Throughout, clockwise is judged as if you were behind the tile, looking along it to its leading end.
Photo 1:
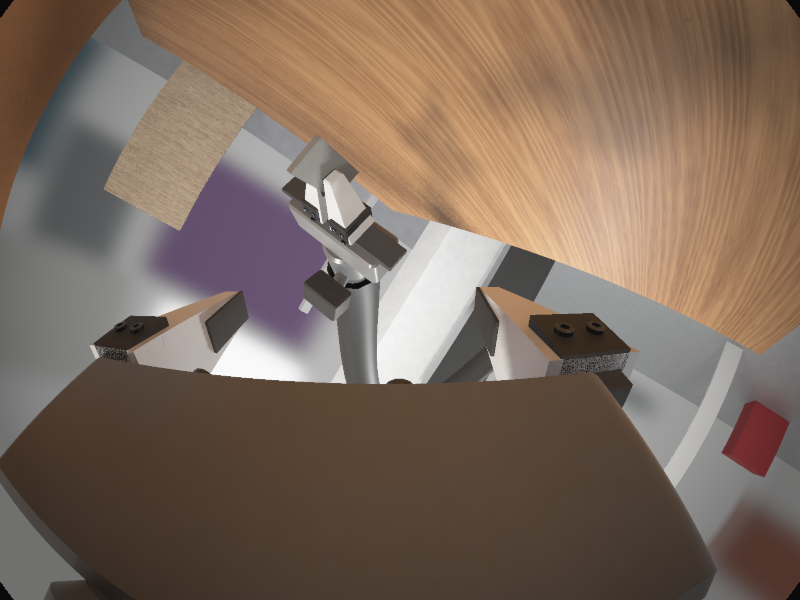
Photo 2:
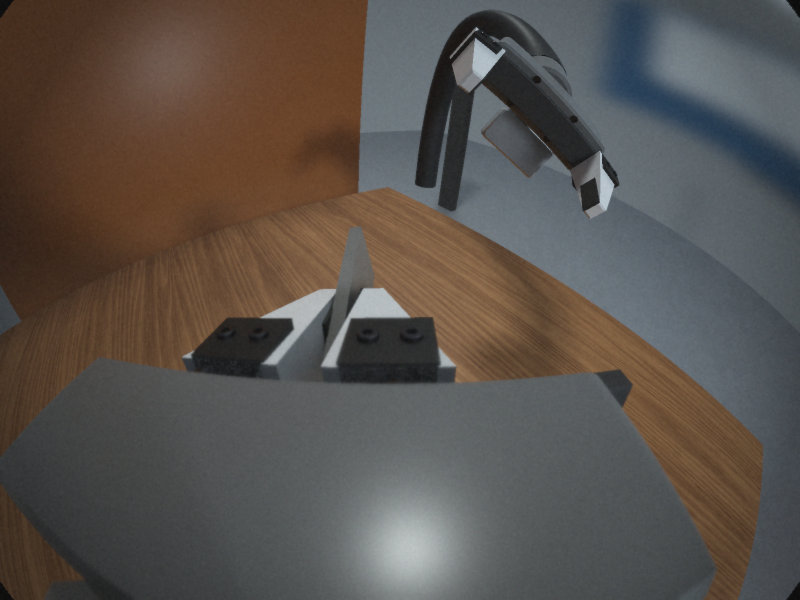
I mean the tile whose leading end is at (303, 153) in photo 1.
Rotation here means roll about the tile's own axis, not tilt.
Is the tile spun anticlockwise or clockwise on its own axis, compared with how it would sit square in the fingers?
Anticlockwise
